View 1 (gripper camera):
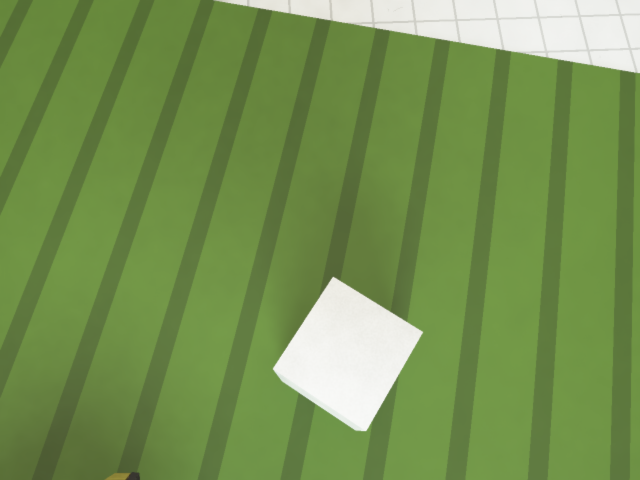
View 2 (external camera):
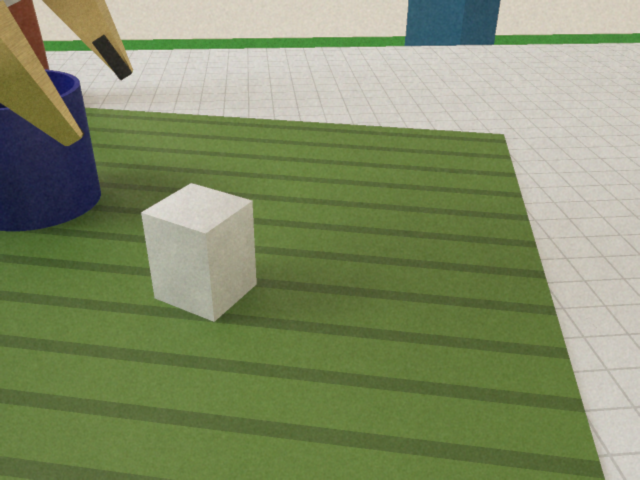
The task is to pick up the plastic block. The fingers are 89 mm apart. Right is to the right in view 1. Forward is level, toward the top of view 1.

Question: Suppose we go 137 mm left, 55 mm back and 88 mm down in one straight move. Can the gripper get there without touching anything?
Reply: No.
